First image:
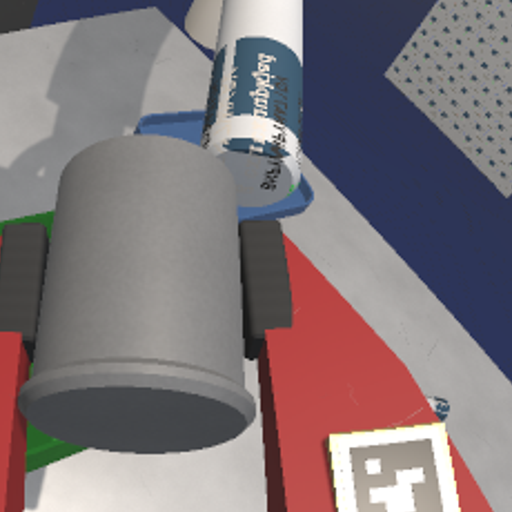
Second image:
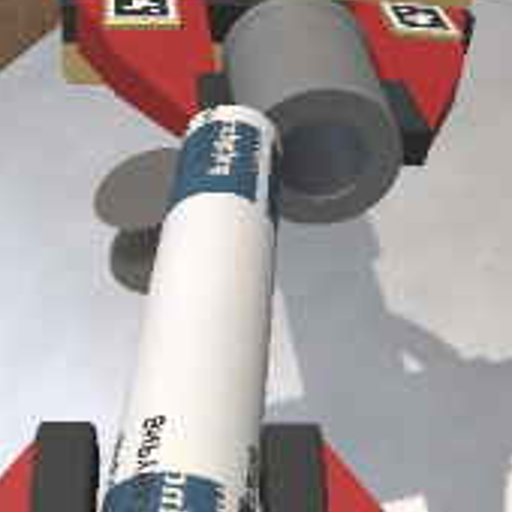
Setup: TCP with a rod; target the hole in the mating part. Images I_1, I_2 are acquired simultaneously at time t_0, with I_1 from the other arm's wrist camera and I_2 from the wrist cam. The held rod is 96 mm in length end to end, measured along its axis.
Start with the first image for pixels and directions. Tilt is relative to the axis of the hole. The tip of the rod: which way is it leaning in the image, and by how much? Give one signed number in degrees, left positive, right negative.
8°
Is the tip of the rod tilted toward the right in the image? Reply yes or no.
no
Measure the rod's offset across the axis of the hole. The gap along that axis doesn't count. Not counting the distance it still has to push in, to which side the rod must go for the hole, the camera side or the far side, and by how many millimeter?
To the far side, 2.3 mm.
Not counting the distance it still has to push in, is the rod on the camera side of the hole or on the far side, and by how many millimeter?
On the camera side, 2.3 mm.
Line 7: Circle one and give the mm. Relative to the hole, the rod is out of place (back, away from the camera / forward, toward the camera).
Forward, toward the camera, 2.3 mm
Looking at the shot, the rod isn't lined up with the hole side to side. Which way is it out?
Right
